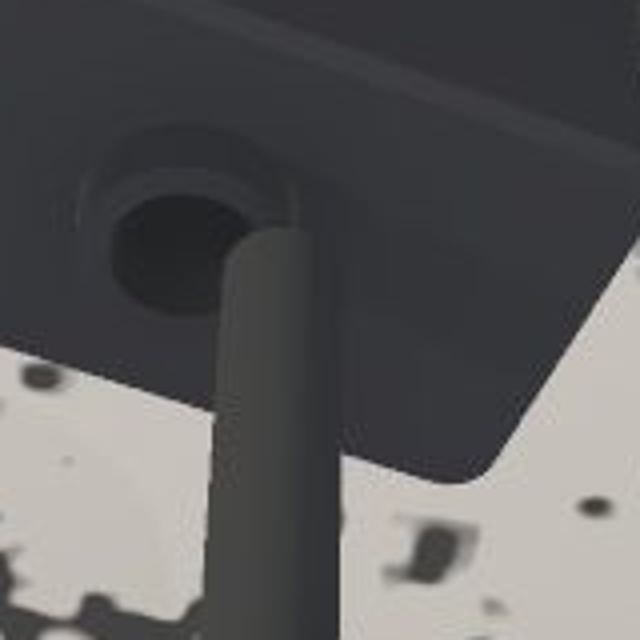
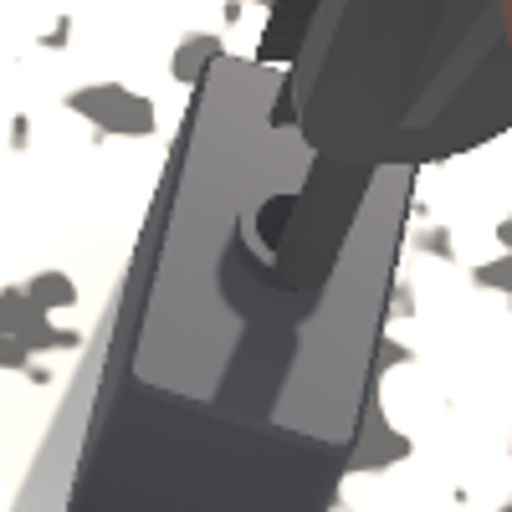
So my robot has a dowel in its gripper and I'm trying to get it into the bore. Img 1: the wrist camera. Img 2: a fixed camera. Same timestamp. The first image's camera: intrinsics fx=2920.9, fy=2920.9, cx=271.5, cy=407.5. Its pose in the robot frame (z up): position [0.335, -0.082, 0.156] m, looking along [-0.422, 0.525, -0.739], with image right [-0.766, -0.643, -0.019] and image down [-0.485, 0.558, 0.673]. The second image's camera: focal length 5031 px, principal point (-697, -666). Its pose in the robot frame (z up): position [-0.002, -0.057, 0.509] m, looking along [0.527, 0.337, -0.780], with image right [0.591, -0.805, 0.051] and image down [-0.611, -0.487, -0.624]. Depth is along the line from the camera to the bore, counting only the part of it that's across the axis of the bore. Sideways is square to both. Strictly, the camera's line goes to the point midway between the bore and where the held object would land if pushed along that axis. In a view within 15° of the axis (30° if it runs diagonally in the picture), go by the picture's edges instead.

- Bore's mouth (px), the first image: (185, 256)
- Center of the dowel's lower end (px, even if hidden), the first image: (285, 264)
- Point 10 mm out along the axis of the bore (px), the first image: (176, 391)
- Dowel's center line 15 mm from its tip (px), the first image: (276, 472)
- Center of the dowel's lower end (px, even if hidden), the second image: (300, 267)
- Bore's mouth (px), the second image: (292, 226)
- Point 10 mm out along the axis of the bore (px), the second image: (312, 179)
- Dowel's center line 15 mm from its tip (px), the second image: (331, 195)
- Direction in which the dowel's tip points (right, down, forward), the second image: [-0.06, 0.63, 0.77]
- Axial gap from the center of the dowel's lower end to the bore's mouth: 0.4 mm
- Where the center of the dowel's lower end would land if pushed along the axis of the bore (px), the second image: (300, 269)
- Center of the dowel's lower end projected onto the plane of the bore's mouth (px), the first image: (285, 259)
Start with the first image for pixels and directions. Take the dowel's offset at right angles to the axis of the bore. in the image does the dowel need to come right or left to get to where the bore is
left
